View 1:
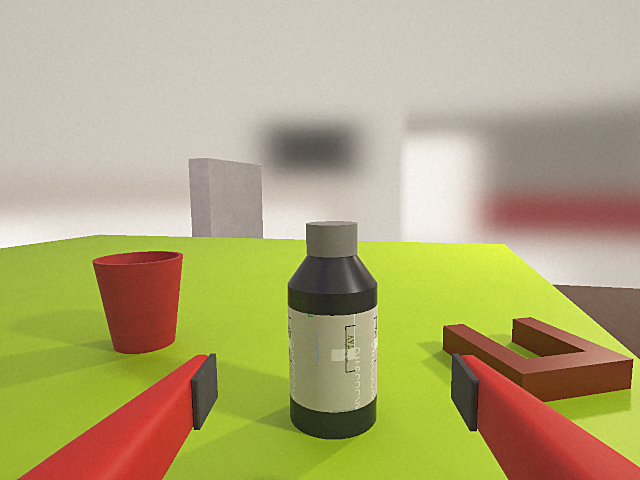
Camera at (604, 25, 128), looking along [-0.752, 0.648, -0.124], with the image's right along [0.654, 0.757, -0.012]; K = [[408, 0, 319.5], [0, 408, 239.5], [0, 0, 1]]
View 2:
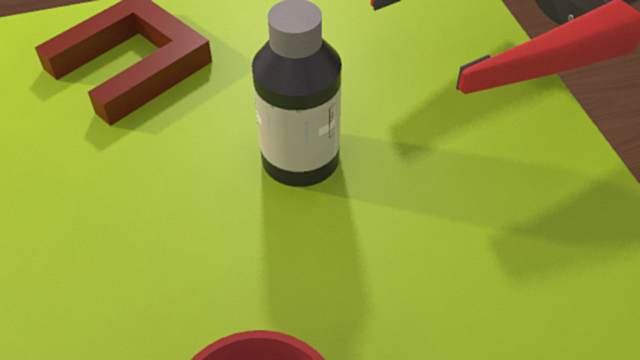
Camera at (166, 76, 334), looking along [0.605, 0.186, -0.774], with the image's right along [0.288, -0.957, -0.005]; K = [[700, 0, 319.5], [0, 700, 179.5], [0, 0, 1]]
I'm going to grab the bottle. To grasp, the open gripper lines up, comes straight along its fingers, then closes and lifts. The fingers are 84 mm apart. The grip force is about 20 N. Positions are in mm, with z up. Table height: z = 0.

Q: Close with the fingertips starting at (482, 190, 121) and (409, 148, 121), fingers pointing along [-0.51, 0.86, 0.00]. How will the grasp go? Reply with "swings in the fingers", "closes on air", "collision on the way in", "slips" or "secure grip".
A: closes on air
